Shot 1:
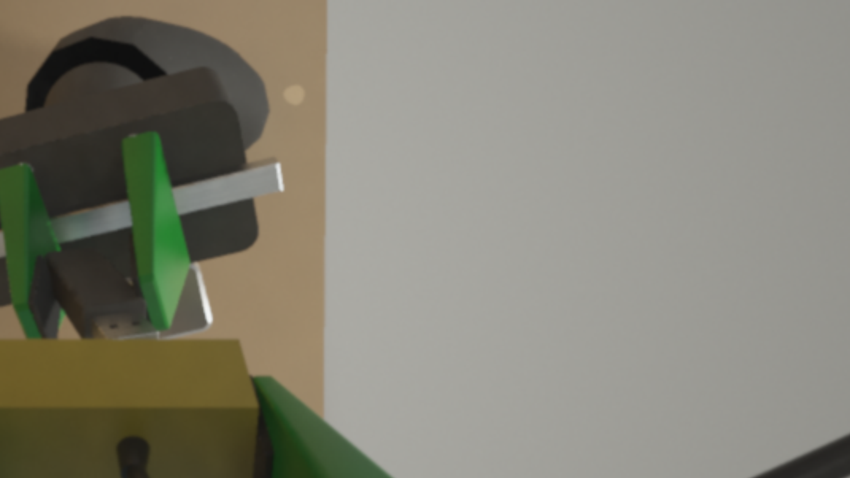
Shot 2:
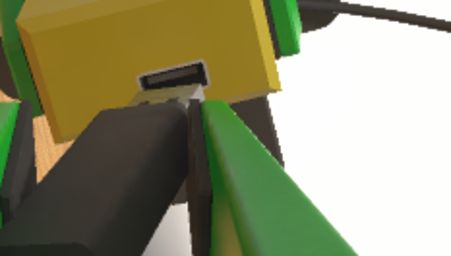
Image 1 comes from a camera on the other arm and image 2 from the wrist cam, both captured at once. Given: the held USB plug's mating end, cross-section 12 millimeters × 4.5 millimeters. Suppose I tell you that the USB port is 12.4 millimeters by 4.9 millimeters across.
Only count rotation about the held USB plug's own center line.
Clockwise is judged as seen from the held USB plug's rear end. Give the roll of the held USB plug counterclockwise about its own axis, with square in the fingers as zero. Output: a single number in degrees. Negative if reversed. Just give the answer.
17
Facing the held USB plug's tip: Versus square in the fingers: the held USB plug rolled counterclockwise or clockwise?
clockwise
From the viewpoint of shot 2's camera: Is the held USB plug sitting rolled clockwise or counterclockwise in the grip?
counterclockwise
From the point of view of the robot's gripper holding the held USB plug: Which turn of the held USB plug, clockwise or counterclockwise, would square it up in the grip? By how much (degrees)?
17° clockwise
